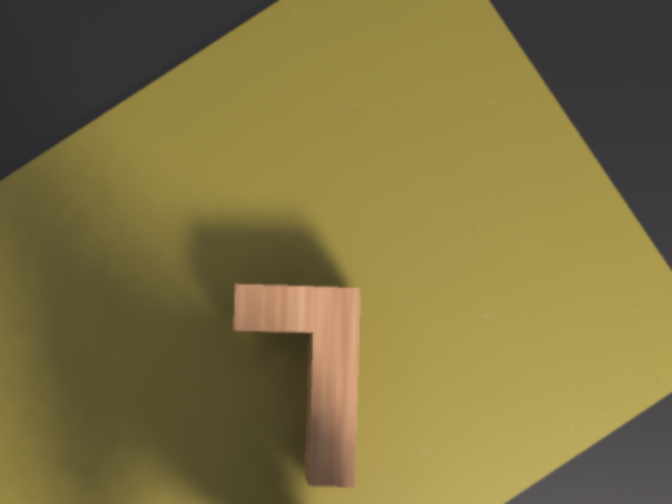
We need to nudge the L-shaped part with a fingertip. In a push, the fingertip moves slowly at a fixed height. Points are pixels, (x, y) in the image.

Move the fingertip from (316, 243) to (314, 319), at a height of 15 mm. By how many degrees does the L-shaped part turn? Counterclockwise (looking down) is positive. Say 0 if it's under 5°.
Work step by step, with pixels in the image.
In the image, it goes mostly down.
The center of mass is at (315, 363).
The push's line passes through the center of mass.
Pushing down, through the center of mass, slides it with almost no turn.
Answer: 0
